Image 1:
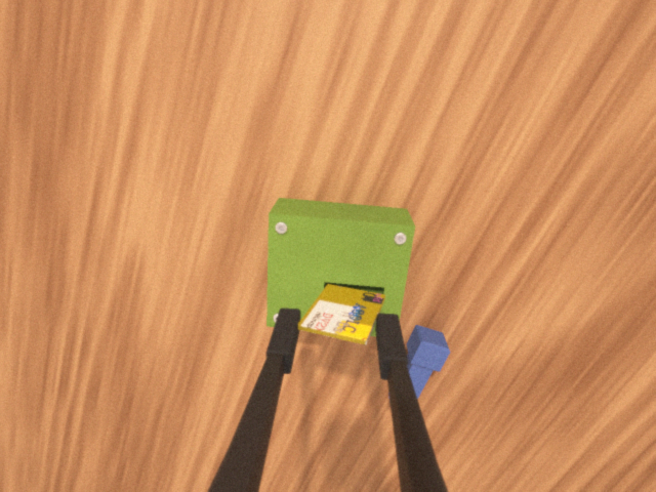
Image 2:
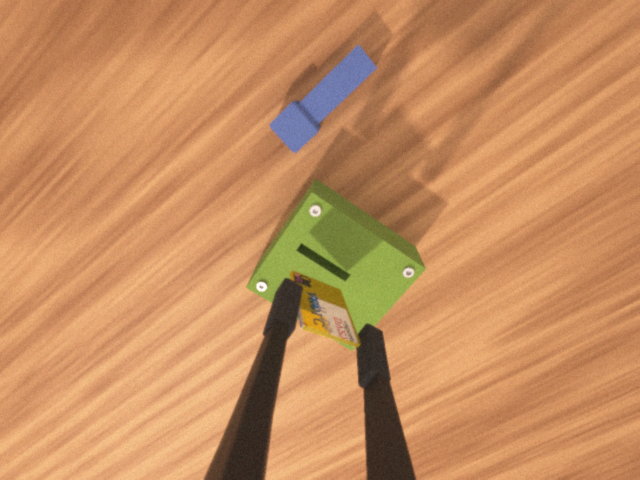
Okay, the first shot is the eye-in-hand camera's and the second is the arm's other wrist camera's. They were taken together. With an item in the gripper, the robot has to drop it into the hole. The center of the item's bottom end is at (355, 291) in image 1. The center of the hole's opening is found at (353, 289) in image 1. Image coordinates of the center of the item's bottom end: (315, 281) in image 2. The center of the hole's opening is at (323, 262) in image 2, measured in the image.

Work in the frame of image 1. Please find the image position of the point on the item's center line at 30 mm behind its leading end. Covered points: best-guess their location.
(332, 331)
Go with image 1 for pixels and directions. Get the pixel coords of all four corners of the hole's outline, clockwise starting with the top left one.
(324, 282), (384, 287), (383, 296), (323, 290)
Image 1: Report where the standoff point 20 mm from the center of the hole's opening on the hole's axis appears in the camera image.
(354, 313)
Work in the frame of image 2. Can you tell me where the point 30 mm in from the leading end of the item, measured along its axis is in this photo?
(330, 332)
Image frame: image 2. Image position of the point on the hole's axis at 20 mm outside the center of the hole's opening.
(321, 285)
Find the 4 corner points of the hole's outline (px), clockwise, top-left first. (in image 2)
(301, 243), (350, 274), (345, 281), (296, 250)
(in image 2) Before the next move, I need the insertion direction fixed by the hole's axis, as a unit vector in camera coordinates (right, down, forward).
[0.05, -0.38, 0.93]
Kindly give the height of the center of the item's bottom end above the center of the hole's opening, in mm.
10 mm
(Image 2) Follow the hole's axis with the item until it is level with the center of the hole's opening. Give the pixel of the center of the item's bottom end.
(317, 270)
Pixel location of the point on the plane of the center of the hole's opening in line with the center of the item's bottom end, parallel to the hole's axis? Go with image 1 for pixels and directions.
(355, 279)
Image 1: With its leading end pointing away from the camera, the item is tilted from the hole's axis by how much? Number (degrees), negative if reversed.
1
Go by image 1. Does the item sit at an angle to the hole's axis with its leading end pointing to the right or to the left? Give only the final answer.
Right
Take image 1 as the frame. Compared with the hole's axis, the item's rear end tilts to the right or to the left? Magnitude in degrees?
Left, 16°
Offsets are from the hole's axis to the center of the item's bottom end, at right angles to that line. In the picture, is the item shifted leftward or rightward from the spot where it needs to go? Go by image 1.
It's shifted rightward.
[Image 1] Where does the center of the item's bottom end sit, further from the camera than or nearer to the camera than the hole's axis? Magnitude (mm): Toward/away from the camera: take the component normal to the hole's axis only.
Nearer, 5 mm
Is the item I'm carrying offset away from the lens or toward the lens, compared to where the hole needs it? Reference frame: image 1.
It's offset toward the lens.
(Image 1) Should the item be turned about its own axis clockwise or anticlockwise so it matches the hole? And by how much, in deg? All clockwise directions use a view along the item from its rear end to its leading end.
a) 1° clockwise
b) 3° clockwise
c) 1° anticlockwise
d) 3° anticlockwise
b
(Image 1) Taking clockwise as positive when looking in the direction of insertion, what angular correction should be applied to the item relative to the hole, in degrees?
3°
